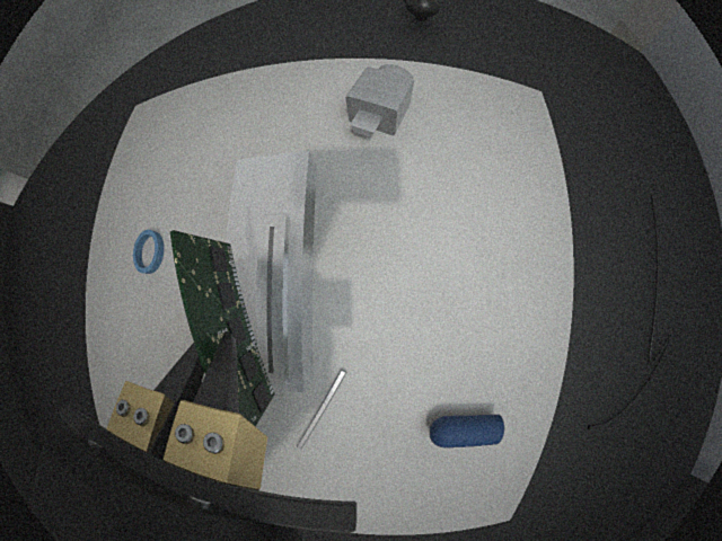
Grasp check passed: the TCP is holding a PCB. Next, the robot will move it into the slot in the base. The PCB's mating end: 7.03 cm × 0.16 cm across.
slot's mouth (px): [269, 300]
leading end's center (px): [248, 322]
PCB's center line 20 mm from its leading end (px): [228, 332]
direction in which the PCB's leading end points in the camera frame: [-0.04, 0.03, 1.00]
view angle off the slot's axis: 24 degrees
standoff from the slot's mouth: 12 mm
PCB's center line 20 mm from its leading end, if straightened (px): [223, 327]
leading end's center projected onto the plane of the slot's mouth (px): [259, 319]

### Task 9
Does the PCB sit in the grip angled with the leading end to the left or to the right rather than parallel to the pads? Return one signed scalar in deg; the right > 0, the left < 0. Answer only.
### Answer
-2

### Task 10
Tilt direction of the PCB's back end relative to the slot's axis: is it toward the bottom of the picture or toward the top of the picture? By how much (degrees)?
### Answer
6 degrees down

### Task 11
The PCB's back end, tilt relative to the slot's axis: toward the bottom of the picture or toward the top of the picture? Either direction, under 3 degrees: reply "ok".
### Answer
down

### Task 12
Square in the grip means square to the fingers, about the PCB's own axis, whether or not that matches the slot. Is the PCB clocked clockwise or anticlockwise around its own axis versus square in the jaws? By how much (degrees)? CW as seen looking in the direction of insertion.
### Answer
15 degrees anticlockwise

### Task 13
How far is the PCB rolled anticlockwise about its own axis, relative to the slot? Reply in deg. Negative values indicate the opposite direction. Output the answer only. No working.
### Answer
15

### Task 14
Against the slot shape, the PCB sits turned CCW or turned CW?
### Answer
CCW

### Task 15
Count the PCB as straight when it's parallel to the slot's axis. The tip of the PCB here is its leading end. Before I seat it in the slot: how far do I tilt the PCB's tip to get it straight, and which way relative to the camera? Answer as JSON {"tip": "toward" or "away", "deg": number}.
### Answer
{"tip": "toward", "deg": 5}

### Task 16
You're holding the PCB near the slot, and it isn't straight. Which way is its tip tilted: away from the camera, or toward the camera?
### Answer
away

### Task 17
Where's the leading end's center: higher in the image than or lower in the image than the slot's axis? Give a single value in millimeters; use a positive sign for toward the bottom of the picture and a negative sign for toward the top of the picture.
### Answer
8

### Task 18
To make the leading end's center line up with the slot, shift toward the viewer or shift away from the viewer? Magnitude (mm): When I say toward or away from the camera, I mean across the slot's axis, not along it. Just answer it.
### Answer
7 mm toward
